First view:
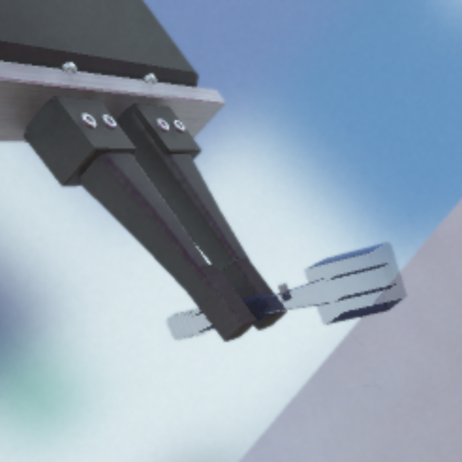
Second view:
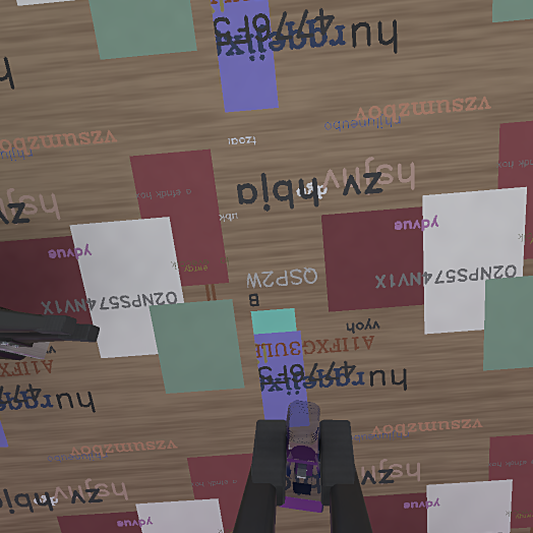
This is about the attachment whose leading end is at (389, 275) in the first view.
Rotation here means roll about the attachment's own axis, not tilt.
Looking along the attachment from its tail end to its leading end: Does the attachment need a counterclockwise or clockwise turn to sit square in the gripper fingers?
Counterclockwise
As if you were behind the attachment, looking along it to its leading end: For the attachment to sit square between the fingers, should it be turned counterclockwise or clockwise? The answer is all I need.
Counterclockwise
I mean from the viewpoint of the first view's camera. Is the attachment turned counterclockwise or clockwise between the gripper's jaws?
Counterclockwise
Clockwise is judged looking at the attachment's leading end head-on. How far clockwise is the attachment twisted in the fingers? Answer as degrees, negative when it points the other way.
-7
